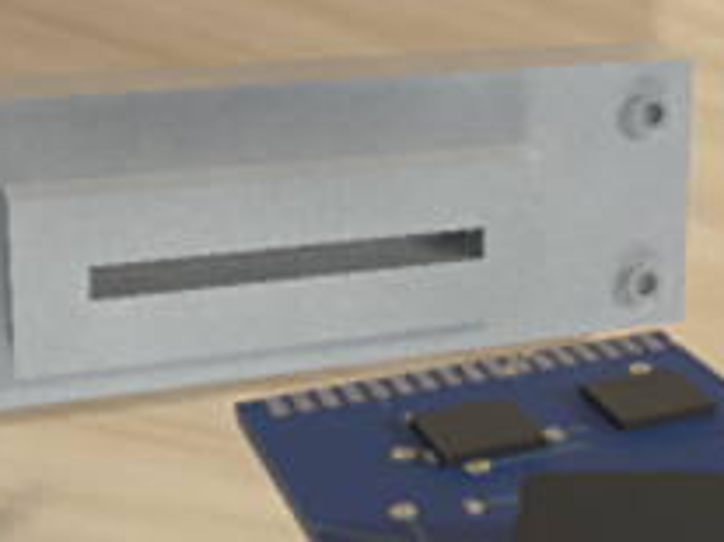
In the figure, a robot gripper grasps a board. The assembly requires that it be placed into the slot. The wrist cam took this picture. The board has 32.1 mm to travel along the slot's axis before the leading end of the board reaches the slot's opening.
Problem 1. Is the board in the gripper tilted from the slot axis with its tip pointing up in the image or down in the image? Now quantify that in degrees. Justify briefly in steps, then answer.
Tip at [458, 372]
10 mm back along its center line: [503, 418]
If it were straight, that would be at [500, 418]
The difference has a component of 0.8 px down in the image
At about 12.04 px/mm, that's 0.8 / 12.04 = 0.1 mm
Its rear end leans asin(0.1 / 10) = 1° that way, so its tip points up in the image
=> 1° up

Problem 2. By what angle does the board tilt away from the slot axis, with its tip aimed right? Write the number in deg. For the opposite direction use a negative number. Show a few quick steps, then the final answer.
Tip at [458, 372]
10 mm back along its center line: [503, 418]
If it were straight, that would be at [500, 418]
The difference has a component of 2.5 px right
At about 12.43 px/mm, that's 2.5 / 12.43 = 0.2 mm
Its rear end leans asin(0.2 / 10) = 1° that way, so its tip points left
=> -1

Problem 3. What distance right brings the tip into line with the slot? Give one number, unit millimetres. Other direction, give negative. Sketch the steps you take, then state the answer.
Tip at [458, 372], slot at [296, 262]
Gap along the axis ≈ 32.1 mm
Pushed straight in, it lands at [352, 255]
Its miss has a component of 56.9 px right
Scale that way ≈ 10.19 px/mm
Offset = 56.9 / 10.19 = 5.6 mm
=> -5.6

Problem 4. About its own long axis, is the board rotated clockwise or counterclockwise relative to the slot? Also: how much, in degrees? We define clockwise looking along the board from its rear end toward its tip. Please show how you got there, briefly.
Across its tip, its midline runs from [234, 411] to [659, 337]
Matched to the slot, that would run from [234, 404] to [659, 343]
So it's rolled about 2° counterclockwise
=> 2° counterclockwise

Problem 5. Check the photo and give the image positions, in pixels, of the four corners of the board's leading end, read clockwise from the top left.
[234, 401], [659, 328], [659, 345], [234, 420]

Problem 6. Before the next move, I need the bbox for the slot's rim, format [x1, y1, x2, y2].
[88, 227, 484, 301]

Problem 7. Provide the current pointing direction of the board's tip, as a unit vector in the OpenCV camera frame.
[-0.44, -0.21, 0.87]

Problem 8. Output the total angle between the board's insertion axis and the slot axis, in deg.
1
